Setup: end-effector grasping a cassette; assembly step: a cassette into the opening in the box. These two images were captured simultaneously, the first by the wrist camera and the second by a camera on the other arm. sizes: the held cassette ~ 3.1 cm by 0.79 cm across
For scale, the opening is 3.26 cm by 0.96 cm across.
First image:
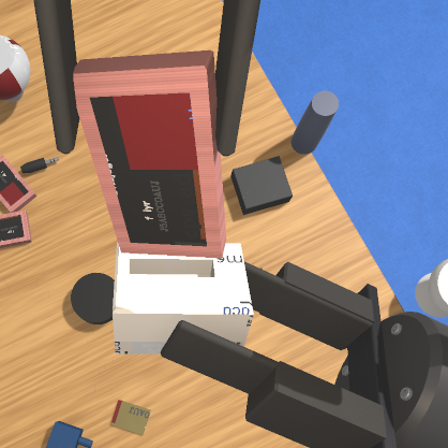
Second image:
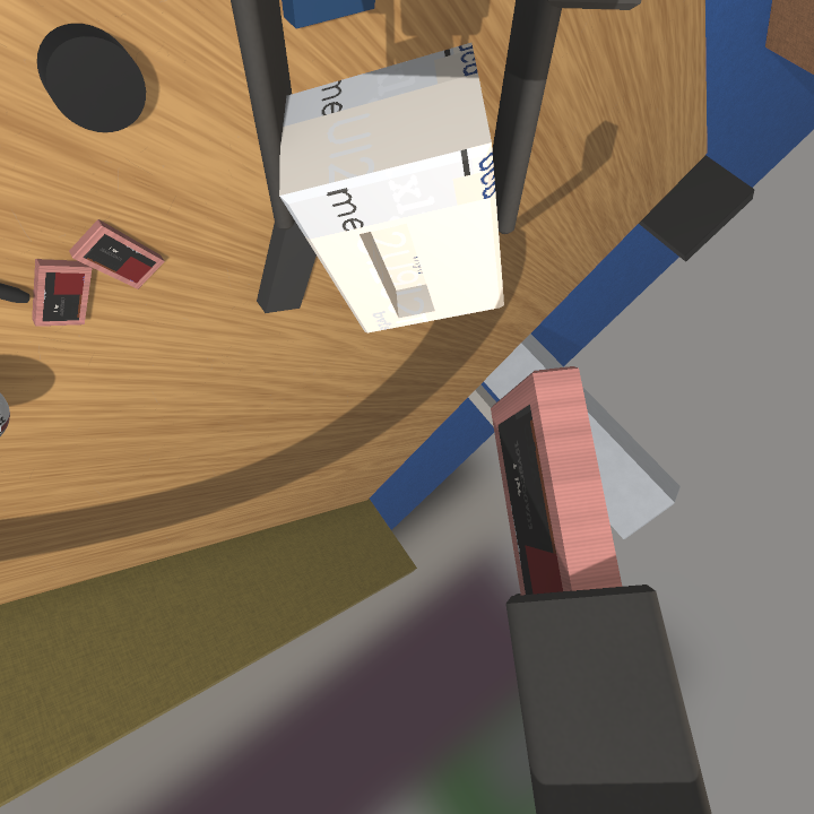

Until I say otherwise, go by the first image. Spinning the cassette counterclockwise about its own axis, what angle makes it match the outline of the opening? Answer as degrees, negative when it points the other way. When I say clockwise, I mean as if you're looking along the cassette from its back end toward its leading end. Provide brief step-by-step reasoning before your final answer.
Across its leading end, its midline runs from (127, 245) to (222, 250)
Matched to the opening, that would run from (125, 254) to (222, 241)
So it's rolled about 15° clockwise
=> +15
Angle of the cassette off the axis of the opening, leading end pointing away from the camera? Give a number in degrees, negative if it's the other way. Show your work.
If it were straight, the cassette would be seen about 48° from end-on
It's seen about 48° from end-on
Its back end leans 48 - 48 = 0°
=> 0
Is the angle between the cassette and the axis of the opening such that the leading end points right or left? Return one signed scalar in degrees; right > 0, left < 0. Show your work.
Leading end at (173, 247)
50 mm back along its center line: (141, 79)
If it were straight, that would be at (185, 75)
The difference has a component of 43.4 px left
At about 4.56 px/mm, that's 43.4 / 4.56 = 9.5 mm
Its back end leans asin(9.5 / 50) = 11° that way, so its leading end points right
=> +11
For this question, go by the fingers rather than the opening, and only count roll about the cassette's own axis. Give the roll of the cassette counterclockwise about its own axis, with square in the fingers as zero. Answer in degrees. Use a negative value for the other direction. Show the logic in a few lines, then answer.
Across its leading end, its midline runs from (127, 245) to (222, 250)
Square in the fingers, that would run from (125, 254) to (222, 241)
So it's rolled about 15° clockwise
=> -15
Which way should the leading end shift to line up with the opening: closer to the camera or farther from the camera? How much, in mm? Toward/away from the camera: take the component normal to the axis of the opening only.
22.6 mm farther
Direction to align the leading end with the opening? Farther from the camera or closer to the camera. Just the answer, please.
Farther
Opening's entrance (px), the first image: (171, 267)
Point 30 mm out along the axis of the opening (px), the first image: (176, 203)
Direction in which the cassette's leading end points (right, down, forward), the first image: [0.17, 0.61, 0.77]
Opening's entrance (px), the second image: (402, 277)
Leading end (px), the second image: (527, 388)
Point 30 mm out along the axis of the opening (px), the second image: (413, 401)
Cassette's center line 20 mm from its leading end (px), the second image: (545, 490)
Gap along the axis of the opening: 30.6 mm
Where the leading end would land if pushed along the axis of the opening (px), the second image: (503, 261)
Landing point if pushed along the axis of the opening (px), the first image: (168, 312)
